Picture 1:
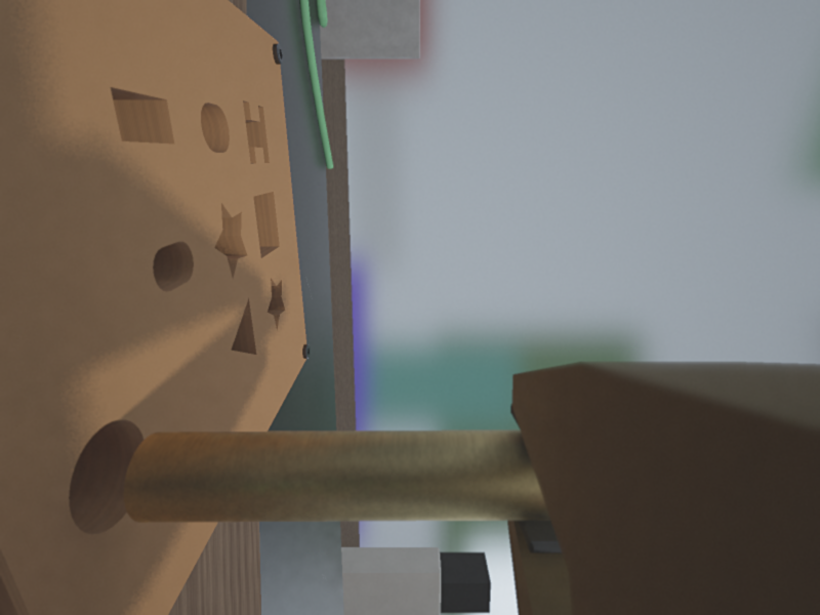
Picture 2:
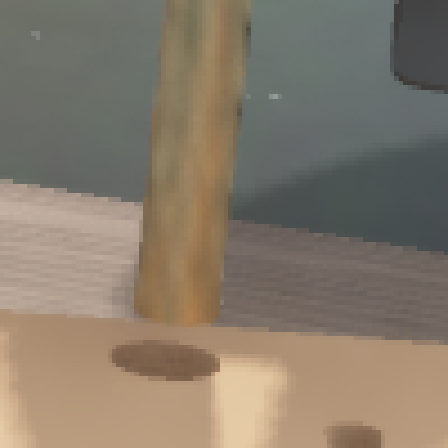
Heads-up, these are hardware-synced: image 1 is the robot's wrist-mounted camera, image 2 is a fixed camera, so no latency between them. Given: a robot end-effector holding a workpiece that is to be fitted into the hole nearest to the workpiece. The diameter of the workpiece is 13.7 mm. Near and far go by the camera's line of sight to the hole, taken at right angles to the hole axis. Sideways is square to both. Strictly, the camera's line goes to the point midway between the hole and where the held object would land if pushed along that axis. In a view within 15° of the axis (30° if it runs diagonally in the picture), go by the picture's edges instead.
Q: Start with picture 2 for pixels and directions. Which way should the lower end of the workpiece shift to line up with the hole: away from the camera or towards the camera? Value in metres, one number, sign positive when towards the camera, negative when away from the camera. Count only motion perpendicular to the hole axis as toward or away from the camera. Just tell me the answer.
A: +0.002
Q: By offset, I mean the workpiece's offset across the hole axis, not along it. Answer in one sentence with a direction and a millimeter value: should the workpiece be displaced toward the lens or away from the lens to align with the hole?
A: It should be displaced 2 mm toward the lens.
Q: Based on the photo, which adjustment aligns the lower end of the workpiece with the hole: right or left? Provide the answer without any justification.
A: Left
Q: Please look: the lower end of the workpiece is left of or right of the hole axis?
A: Right
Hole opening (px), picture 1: (112, 474)
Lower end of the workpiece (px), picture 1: (152, 475)
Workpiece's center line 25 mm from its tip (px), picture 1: (305, 474)
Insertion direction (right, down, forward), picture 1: [-1.00, 0.00, 0.00]
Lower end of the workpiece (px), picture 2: (176, 311)
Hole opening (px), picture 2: (165, 360)
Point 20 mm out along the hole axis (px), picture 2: (176, 241)
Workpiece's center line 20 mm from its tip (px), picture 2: (188, 191)
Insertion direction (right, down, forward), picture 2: [-0.10, 0.94, 0.33]
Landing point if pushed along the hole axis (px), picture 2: (171, 357)
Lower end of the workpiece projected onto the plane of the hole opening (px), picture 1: (104, 475)
